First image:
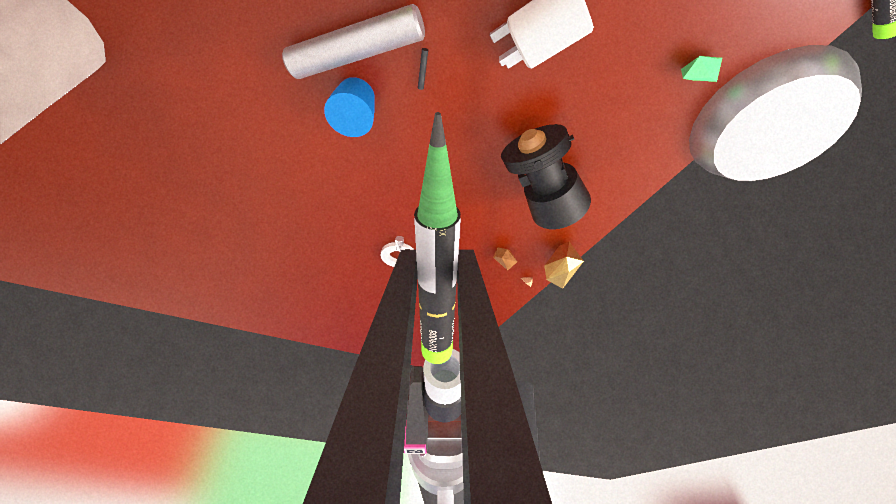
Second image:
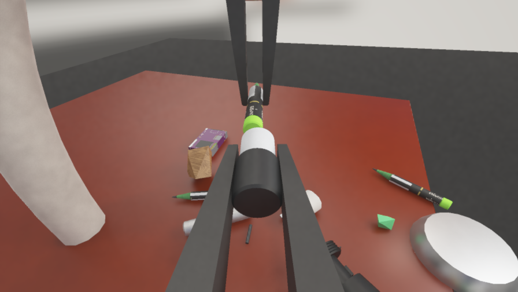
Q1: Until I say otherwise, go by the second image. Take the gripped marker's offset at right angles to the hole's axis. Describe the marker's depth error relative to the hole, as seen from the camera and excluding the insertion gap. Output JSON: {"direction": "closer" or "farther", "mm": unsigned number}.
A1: {"direction": "farther", "mm": 2}
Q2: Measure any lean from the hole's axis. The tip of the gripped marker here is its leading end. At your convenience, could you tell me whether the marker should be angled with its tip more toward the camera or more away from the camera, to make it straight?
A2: Away
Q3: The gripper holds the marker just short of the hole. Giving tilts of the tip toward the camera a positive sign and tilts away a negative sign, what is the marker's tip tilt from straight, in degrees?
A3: +4°
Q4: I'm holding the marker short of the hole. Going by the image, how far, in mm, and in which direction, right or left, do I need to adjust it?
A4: 4 mm, right
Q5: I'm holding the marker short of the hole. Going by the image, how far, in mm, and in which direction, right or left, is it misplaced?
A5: 4 mm, left
